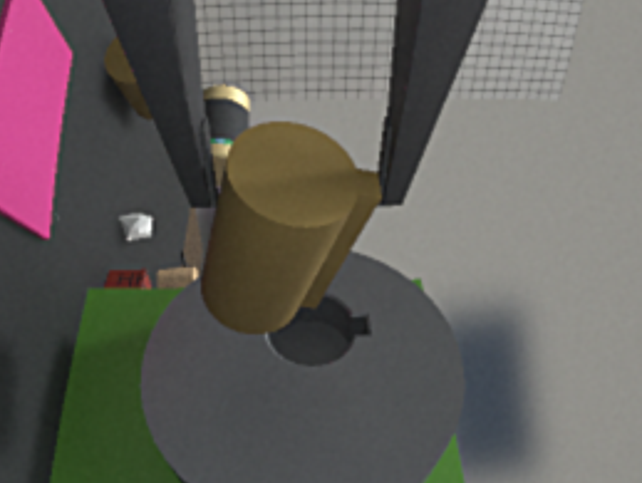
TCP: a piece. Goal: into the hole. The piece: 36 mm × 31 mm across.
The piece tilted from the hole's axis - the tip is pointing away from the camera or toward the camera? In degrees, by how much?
away, 9°

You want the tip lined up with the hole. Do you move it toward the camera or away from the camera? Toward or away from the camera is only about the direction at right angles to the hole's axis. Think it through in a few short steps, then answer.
Tip at (250, 288), hole at (310, 326)
Gap along the axis ≈ 32.7 mm
Pushed straight in, it lands at (257, 344)
Its miss has a component of 14.7 px toward the camera
Scale that way ≈ 2.37 px/mm
Offset = 14.7 / 2.37 = 6.2 mm
Answer: away

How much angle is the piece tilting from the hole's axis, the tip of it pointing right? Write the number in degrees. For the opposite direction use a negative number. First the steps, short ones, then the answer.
Tip at (250, 288)
50 mm back along its center line: (288, 187)
If it were straight, that would be at (237, 162)
The difference has a component of 50.6 px right
At about 4.22 px/mm, that's 50.6 / 4.22 = 12.0 mm
Its back end leans asin(12.0 / 50) = 14° that way, so its tip points left
Answer: -14

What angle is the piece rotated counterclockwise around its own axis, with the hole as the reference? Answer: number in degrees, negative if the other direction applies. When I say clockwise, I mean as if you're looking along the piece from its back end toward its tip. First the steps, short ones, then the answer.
Across its tip, its midline runs from (192, 280) to (307, 295)
Matched to the hole, that would run from (192, 281) to (307, 294)
So it's rolled about 2° clockwise
Answer: -2

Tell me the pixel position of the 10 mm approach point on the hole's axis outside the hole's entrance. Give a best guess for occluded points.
(310, 311)

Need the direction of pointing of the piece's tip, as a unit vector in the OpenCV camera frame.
[-0.26, 0.61, 0.75]

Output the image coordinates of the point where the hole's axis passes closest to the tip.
(311, 270)
